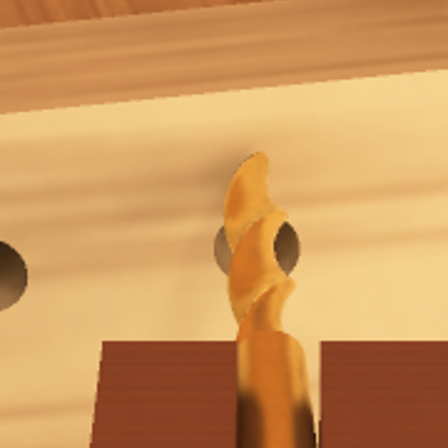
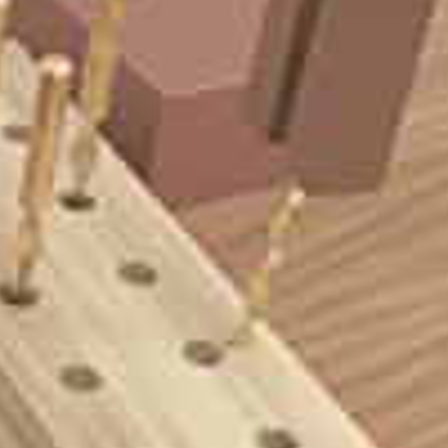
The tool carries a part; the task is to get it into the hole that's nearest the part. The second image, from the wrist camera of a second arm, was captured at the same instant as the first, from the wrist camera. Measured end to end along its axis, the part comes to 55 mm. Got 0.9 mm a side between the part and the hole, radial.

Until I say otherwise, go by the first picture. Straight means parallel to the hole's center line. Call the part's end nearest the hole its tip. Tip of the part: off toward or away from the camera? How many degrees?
Away, 5°

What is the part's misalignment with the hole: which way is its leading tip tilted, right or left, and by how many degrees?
Left, 3 degrees

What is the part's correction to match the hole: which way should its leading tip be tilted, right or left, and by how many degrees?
Right, 3 degrees

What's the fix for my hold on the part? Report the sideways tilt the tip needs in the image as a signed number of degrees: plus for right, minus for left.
3°

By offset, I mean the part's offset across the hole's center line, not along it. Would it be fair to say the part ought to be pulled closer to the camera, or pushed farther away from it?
pushed

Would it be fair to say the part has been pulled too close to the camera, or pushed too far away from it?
pulled

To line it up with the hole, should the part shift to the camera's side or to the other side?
the other side
